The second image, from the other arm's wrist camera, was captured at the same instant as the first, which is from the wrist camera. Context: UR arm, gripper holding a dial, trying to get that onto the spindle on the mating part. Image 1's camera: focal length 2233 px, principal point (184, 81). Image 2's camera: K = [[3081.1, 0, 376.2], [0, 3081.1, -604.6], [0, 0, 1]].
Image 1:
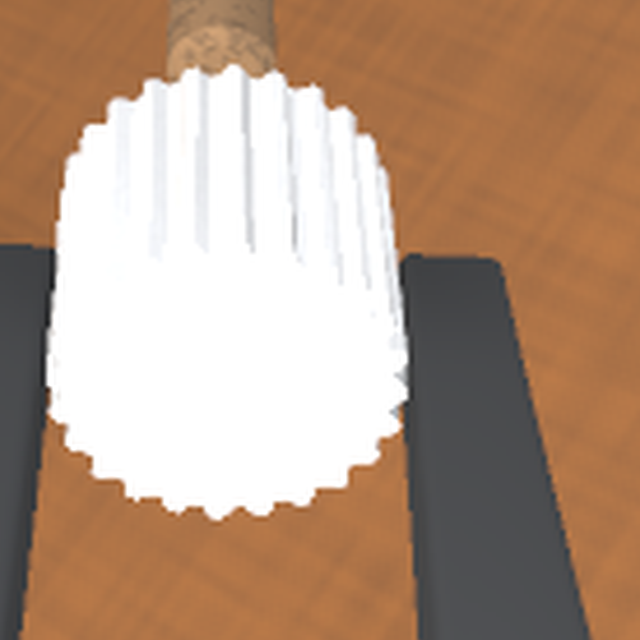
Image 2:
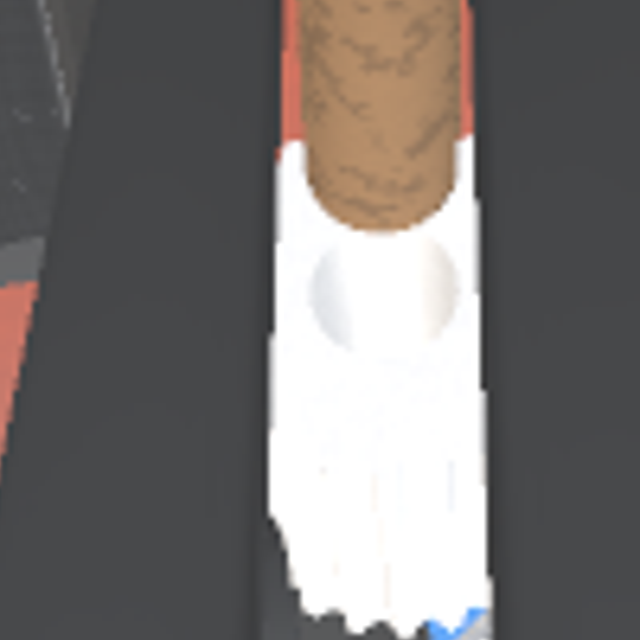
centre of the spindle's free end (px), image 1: (221, 77)
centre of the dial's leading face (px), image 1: (224, 200)
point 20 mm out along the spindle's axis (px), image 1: (224, 254)
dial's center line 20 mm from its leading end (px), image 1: (227, 386)
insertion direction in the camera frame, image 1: [0.01, -0.62, 0.78]
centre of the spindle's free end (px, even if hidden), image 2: (381, 172)
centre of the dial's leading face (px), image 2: (384, 290)
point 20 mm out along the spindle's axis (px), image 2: (384, 335)
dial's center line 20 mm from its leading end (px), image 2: (404, 453)
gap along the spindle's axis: 14.3 mm
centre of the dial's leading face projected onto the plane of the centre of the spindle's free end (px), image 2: (382, 171)
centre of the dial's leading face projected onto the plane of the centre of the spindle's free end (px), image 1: (223, 77)
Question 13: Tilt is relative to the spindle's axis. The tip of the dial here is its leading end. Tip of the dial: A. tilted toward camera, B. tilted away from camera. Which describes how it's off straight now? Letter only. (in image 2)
B
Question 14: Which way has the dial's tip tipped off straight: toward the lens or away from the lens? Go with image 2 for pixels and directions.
Away from the lens, by 4°.
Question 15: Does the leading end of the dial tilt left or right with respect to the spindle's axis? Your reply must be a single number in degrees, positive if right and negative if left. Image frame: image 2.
-3
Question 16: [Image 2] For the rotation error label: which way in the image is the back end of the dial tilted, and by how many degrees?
Right, 3°
